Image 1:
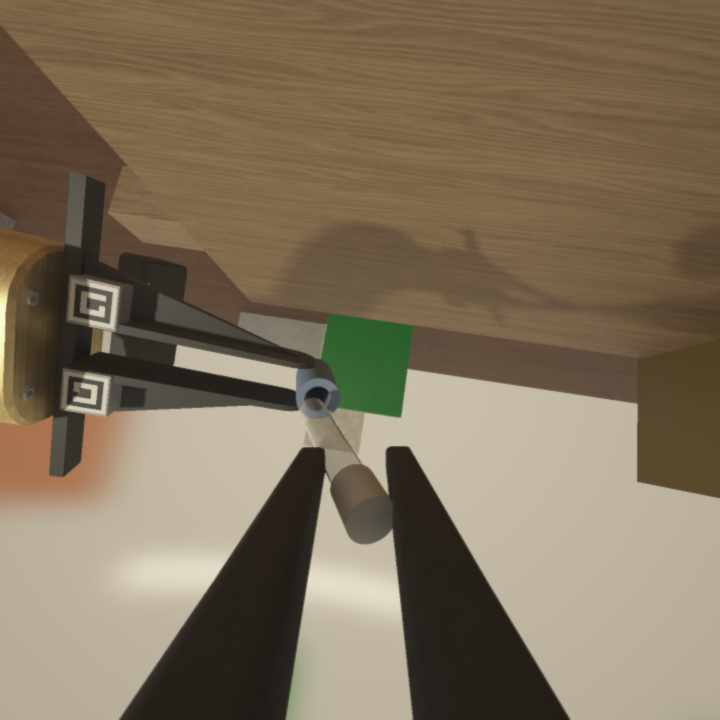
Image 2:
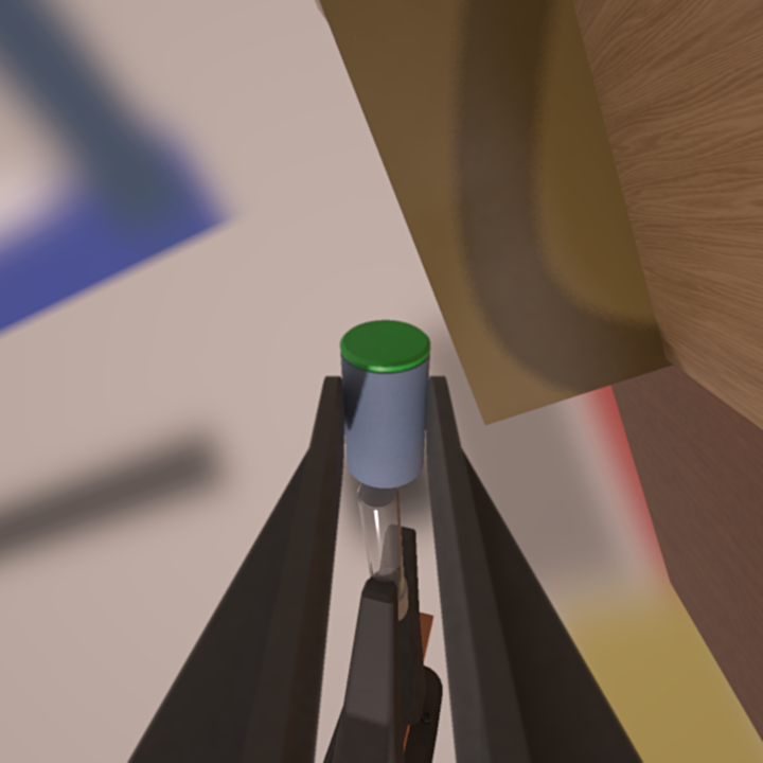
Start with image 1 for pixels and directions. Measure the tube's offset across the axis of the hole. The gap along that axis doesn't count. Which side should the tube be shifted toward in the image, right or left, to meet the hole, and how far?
Right, 3 mm
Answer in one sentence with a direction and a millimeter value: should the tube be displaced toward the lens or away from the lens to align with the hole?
It should be displaced 1 mm toward the lens.
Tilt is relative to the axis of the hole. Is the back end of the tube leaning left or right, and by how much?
Right, 9.2°
